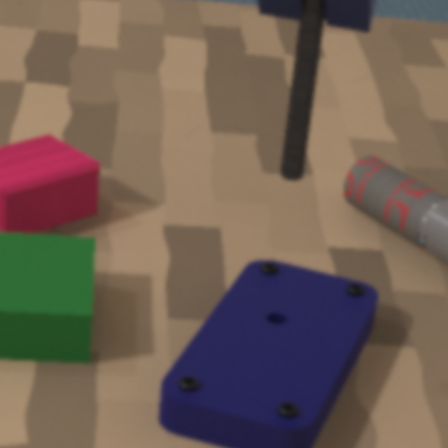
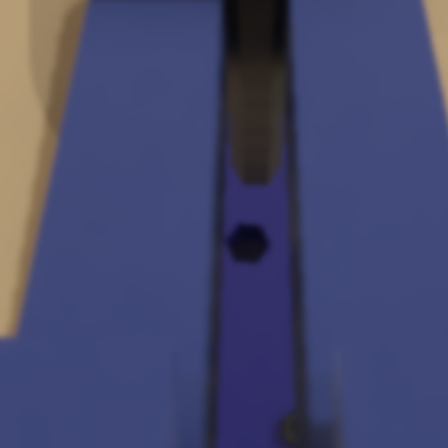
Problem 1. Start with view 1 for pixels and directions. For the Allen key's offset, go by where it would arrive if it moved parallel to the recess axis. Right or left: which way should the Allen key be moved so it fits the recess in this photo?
right
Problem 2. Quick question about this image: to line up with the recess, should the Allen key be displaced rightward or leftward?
It should be displaced rightward.
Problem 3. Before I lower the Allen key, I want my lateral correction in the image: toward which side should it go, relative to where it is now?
The right.
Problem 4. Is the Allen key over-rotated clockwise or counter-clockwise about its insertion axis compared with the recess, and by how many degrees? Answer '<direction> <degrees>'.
counter-clockwise 7
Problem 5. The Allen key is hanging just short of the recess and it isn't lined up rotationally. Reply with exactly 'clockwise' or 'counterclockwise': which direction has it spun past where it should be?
counterclockwise
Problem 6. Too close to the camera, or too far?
Too far.
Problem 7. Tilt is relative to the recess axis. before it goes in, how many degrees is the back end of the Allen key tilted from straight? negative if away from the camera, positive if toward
-4°
